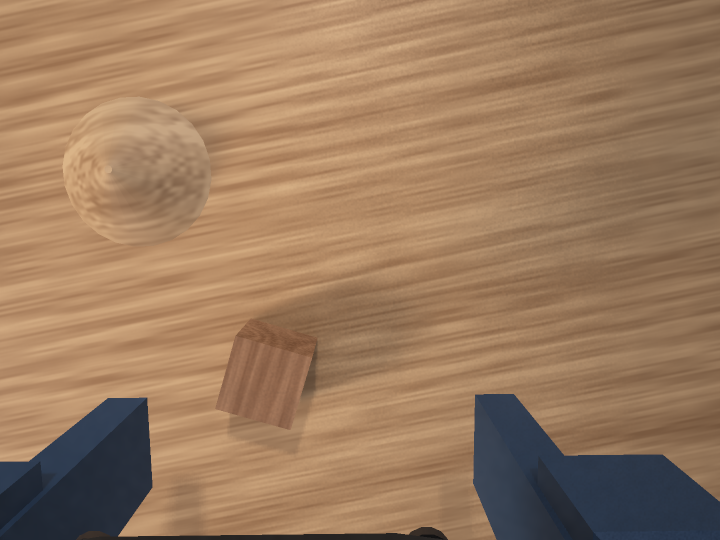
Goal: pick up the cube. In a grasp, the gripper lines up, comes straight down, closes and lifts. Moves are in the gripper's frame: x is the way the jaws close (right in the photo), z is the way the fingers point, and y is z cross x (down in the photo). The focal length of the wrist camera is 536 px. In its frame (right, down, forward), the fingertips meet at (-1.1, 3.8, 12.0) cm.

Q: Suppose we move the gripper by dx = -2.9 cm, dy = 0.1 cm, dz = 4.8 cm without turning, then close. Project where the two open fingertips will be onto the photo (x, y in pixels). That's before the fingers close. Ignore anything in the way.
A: (117, 376) and (347, 374)

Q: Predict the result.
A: It's held firmly, and lifts cleanly.

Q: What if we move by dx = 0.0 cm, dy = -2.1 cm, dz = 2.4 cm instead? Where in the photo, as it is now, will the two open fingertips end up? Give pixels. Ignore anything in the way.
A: (181, 322) and (454, 320)

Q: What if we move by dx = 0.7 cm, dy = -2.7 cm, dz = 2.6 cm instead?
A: (208, 300) and (479, 298)

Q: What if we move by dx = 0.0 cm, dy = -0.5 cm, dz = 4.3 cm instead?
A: (205, 362) and (443, 360)

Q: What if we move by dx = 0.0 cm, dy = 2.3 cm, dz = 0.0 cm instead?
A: (158, 537) and (470, 533)

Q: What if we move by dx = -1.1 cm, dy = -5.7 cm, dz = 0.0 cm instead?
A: (82, 184) and (424, 182)
